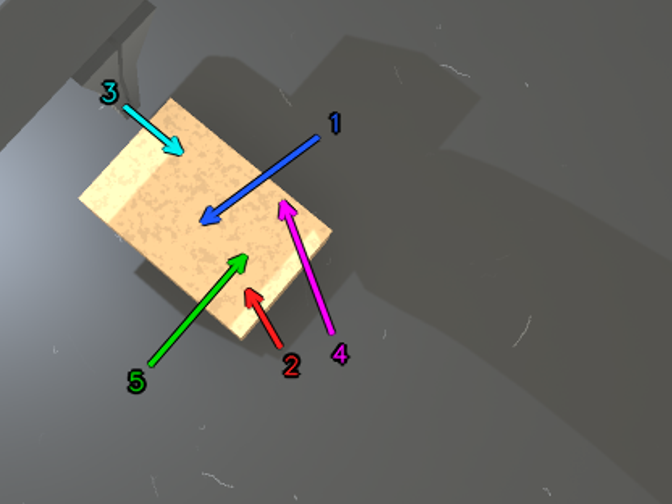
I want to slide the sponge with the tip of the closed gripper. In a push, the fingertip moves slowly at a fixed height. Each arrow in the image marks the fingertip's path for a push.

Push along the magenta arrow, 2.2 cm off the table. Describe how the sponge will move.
It slides, and turns counterclockwise by about 20° (seen from above).
